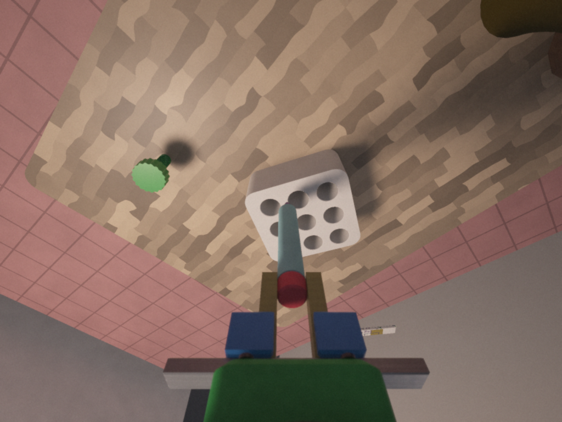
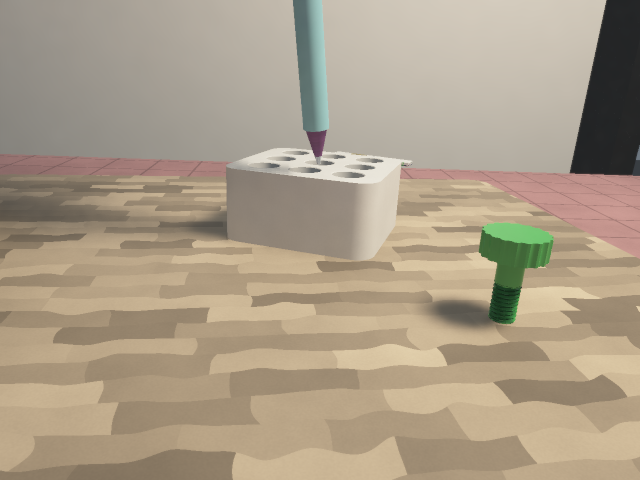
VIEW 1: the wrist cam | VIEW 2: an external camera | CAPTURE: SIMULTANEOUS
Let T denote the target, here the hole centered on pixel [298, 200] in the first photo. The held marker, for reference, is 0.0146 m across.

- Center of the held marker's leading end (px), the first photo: [286, 202]
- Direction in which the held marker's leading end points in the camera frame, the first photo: [0.00, -0.41, 0.91]
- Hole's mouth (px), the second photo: [305, 169]
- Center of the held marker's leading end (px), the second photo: [318, 164]
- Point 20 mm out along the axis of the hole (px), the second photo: [306, 135]
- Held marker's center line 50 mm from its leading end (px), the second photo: [312, 74]
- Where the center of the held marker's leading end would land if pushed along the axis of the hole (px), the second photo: [318, 172]
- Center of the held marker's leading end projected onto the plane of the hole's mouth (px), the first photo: [286, 199]
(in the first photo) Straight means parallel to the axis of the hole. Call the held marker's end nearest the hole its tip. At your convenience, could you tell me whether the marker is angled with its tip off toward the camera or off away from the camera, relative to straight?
Away
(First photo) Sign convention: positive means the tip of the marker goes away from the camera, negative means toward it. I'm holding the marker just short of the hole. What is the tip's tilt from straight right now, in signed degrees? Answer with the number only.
10
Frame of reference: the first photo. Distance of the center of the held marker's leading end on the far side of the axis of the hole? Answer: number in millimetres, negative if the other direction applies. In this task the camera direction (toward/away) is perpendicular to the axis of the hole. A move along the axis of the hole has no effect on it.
-1.4
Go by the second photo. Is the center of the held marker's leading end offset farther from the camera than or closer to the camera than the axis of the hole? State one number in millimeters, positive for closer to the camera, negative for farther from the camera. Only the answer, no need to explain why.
6.8
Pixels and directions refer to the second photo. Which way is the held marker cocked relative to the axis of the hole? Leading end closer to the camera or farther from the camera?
Farther
